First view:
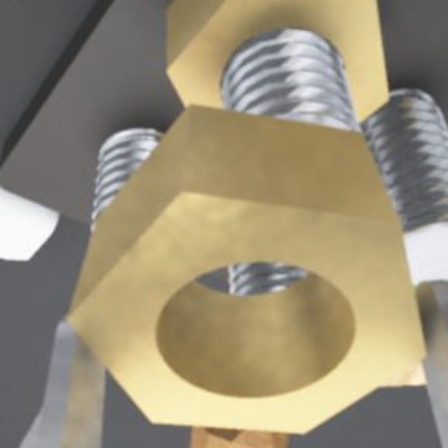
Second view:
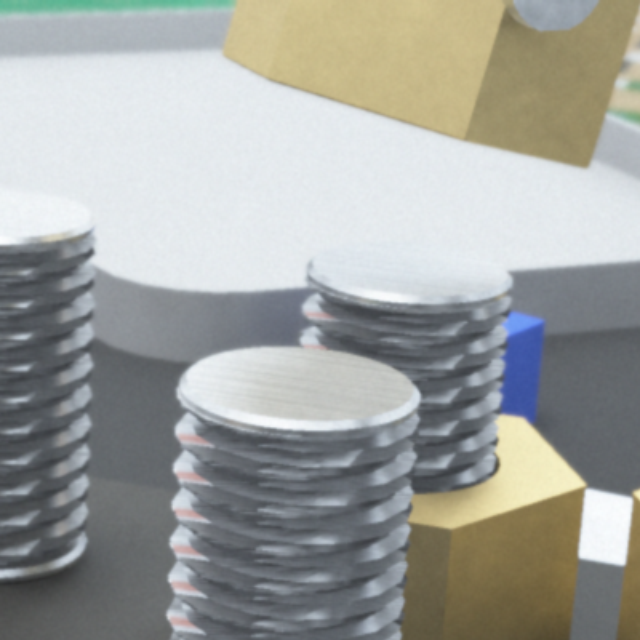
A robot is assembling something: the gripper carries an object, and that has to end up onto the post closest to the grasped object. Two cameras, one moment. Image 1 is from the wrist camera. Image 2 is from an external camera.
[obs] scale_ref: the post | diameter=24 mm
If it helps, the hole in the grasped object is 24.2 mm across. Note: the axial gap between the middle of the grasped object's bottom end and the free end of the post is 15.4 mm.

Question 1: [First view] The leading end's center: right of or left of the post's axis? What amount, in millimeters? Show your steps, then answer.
Leading end at [249, 236], post at [297, 170]
Gap along the axis ≈ 15.4 mm
Pushed straight on, it lands at [241, 162]
Its miss has a component of 53.8 px left
Scale that way ≈ 5.99 px/mm
Offset = 53.8 / 5.99 = 9.0 mm
Final answer: left, 9.0 mm
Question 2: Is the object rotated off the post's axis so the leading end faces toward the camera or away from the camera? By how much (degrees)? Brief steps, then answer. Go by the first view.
If it were straight, the object would be seen about 53° from end-on
It's seen about 37° from end-on
Its rear end leans 53 - 37 = 16° toward the camera, so its leading end points away from the camera
Final answer: away, 16°
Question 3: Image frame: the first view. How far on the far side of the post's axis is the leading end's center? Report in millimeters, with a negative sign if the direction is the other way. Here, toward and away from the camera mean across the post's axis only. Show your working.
The first view: leading end at [249, 236], post at [297, 170]
The second view: leading end at [401, 112], post at [409, 267]
Let g be the gap along the axis, d the offset away from the first view's camera, and s the offset to the right in the first view
s ≈ -9.0 mm
In the first view it looks 8.2 mm out along the axis: 0.73 g + 0.68 d + 0.05 s = 8.2
In the second view it looks 17.4 mm out along the axis: 0.96 g - 0.16 d - 0.22 s = 17.4
Solving: g = 15.4 mm, d = -3.8 mm
Final answer: -3.8
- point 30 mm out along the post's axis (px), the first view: [324, 327]
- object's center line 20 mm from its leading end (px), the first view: [255, 336]
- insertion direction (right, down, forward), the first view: [-0.07, -0.84, 0.54]
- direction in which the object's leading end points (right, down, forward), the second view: [-0.28, 0.94, 0.19]
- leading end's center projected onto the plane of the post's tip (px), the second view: [391, 243]
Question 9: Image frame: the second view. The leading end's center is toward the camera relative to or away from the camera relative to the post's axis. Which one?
away
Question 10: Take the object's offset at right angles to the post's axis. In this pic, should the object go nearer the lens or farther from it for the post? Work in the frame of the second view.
Nearer
